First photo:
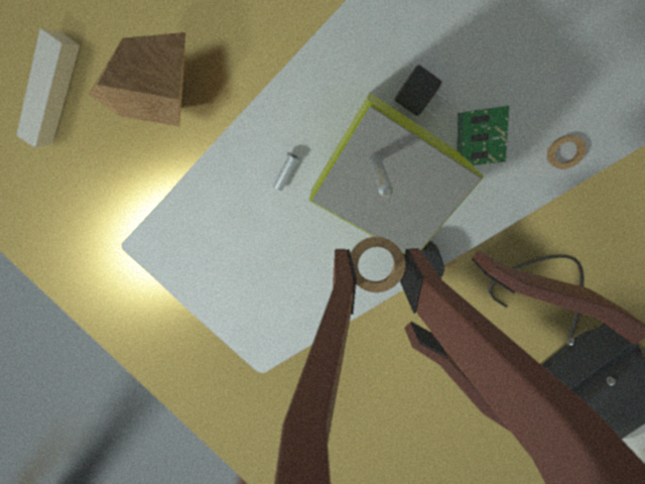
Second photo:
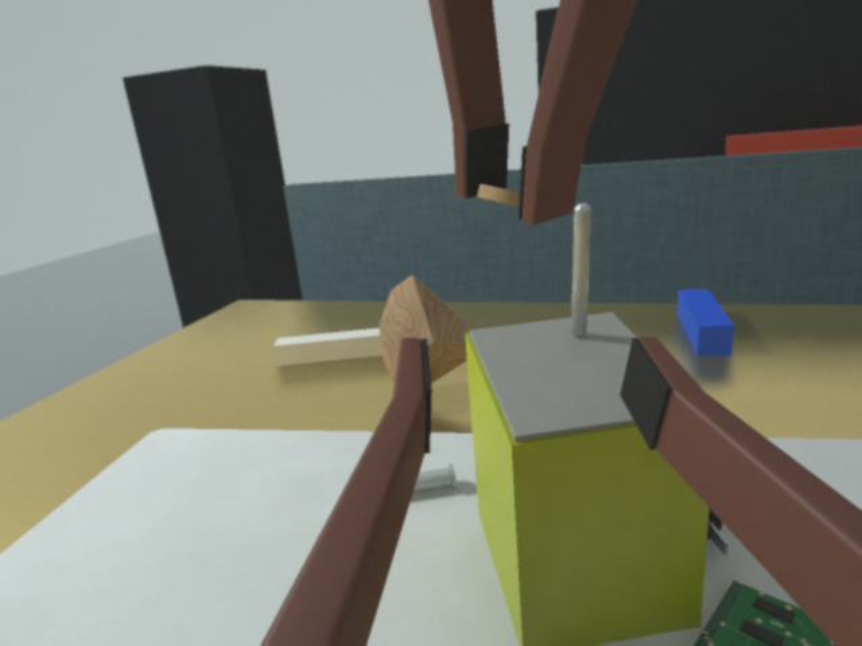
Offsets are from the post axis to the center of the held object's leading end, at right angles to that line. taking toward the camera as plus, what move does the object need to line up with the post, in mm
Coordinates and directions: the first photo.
+31.0 mm
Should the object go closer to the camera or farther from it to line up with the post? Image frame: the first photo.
Closer
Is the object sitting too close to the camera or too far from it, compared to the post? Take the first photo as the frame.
Too far
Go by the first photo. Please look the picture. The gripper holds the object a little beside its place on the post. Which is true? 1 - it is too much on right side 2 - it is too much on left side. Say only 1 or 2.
2
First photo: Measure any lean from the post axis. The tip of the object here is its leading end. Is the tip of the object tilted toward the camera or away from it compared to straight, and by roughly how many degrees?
Away from the camera, 20°
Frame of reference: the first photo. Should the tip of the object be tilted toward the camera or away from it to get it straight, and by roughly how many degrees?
Toward the camera, 20°
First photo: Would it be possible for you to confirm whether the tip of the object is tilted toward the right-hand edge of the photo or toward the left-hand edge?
It is tilted toward the left-hand edge.
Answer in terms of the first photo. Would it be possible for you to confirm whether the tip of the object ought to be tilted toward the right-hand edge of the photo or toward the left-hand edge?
It ought to be tilted toward the right-hand edge.
